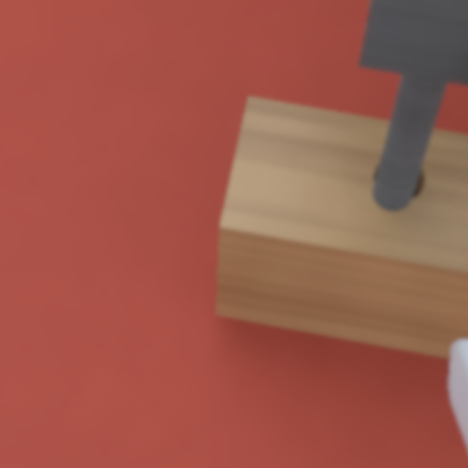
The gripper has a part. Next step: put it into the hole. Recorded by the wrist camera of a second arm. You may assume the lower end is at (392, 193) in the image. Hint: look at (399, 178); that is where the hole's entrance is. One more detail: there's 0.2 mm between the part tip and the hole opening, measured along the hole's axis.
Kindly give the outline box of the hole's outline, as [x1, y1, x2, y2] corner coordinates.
[373, 156, 425, 201]

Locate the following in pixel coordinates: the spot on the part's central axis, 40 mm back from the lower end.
(438, 29)

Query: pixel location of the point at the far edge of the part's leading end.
(397, 177)

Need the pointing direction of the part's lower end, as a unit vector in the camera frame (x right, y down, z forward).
[0.00, 0.37, 0.93]

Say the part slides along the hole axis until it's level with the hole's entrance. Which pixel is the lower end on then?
(392, 194)

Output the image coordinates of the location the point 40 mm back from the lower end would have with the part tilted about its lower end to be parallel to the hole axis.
(438, 29)

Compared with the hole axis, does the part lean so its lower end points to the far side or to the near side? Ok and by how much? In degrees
0°

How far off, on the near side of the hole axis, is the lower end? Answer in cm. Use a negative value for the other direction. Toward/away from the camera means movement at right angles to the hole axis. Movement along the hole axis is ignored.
0.3

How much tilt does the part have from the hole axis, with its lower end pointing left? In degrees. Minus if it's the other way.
0
